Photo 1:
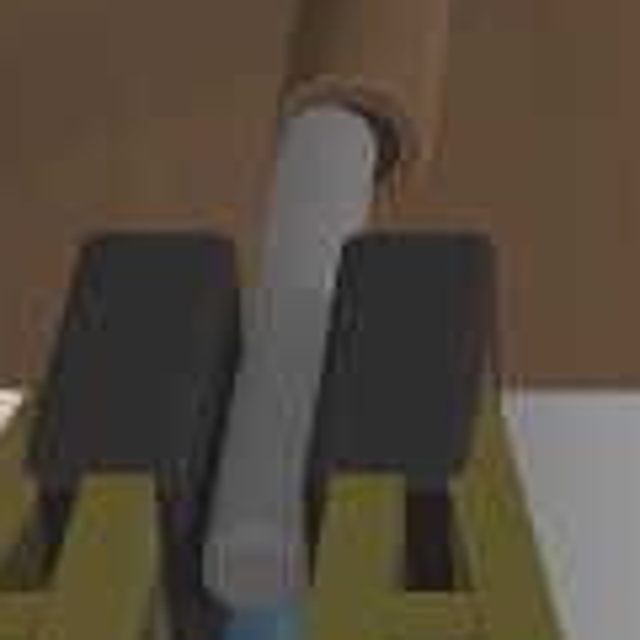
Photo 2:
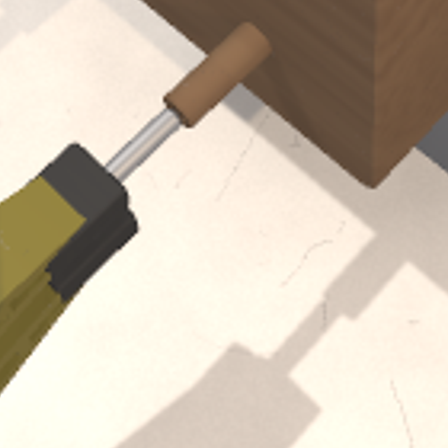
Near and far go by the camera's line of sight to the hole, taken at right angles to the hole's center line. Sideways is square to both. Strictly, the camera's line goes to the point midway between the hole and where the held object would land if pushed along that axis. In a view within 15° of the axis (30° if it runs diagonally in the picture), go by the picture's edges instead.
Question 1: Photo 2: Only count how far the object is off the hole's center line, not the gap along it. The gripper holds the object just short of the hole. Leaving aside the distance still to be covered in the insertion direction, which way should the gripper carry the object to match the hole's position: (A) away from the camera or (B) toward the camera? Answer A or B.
B
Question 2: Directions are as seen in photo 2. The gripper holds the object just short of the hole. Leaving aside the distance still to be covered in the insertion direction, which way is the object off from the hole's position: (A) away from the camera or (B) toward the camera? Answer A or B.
A
